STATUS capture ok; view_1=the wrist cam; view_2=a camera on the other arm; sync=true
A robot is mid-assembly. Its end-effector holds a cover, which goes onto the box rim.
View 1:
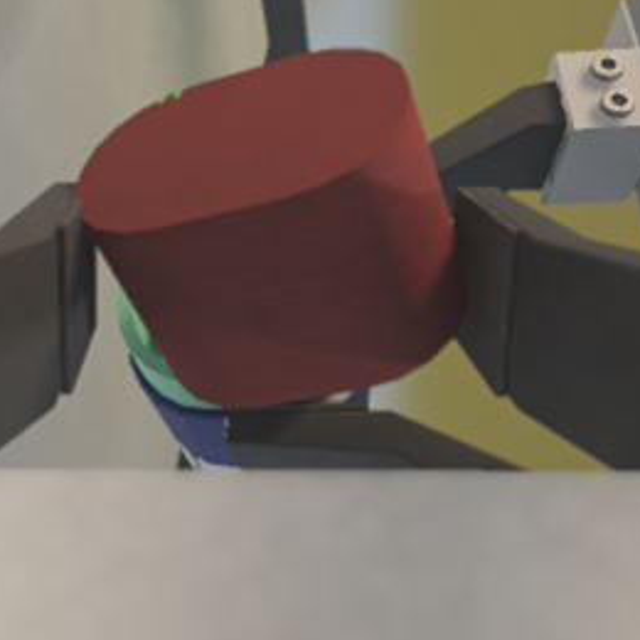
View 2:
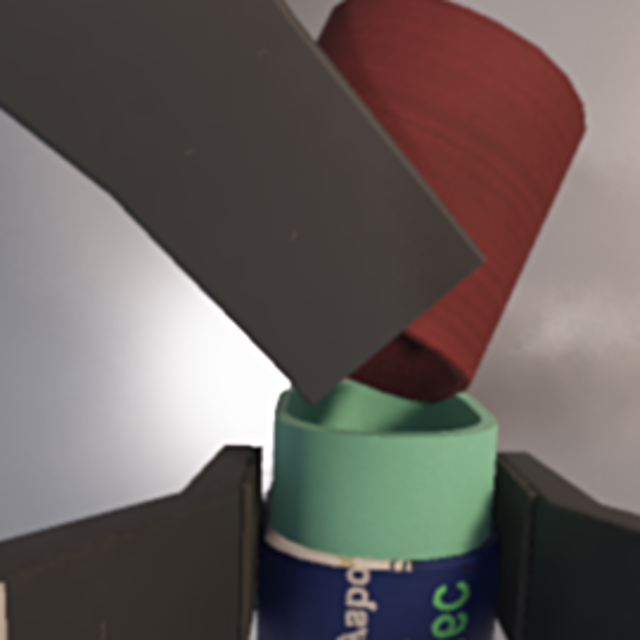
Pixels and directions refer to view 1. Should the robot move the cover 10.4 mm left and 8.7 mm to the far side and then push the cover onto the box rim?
No. Tilt the cover's rear end 13 degrees right and 26 degrees to the near side, pivoting on its leading end. Then make that move, and guide it straight on.

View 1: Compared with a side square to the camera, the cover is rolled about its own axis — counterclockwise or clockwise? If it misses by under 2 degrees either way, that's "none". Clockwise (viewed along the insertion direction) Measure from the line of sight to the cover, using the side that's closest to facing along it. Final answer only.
Clockwise

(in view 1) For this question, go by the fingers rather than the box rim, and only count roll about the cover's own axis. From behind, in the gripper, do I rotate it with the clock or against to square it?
against

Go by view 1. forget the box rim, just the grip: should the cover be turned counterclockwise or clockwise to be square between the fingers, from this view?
counterclockwise
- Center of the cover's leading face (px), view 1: (312, 309)
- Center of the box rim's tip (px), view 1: (241, 291)
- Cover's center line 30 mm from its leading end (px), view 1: (239, 144)
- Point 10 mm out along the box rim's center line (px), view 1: (235, 265)
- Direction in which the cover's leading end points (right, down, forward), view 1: [0.36, 0.79, 0.50]
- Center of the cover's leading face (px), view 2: (330, 341)
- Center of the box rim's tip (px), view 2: (379, 404)
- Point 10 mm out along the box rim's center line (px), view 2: (383, 332)
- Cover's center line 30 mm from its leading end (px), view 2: (431, 130)
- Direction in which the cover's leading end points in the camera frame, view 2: [-0.43, 0.90, -0.10]
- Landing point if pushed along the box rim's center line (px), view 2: (328, 419)
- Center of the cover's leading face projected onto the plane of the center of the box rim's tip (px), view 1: (314, 332)

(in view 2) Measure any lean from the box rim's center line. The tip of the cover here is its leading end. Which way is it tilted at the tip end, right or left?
left

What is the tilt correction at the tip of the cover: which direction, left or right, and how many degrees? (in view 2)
Right, 23°
